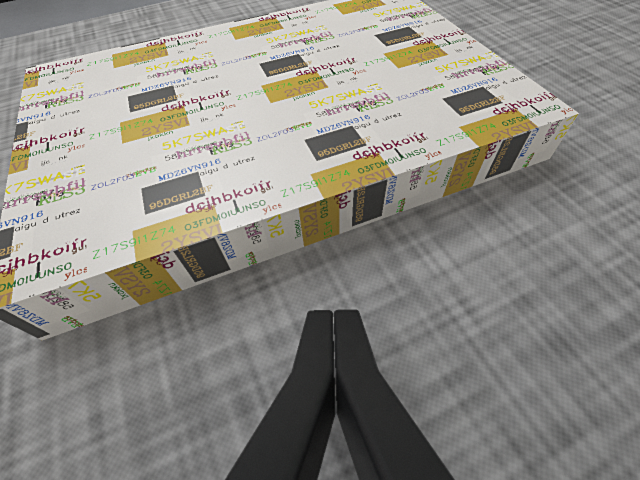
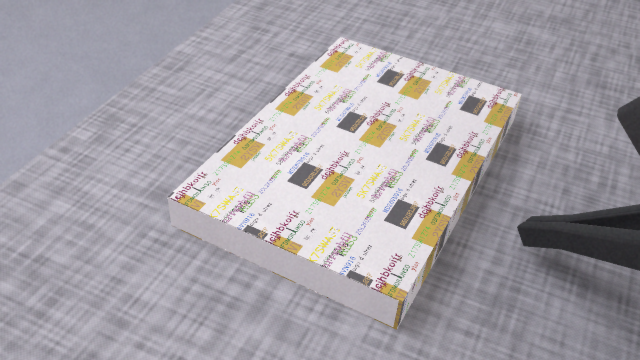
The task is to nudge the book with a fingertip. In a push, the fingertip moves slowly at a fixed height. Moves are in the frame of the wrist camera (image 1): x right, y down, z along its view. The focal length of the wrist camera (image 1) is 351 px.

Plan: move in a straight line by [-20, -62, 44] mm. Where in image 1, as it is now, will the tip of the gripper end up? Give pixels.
[281, 155]

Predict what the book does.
It slides along with almost no turn.

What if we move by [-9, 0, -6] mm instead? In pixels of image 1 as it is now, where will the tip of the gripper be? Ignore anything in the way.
[303, 335]

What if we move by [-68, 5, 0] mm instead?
[101, 348]

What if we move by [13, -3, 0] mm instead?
[377, 319]
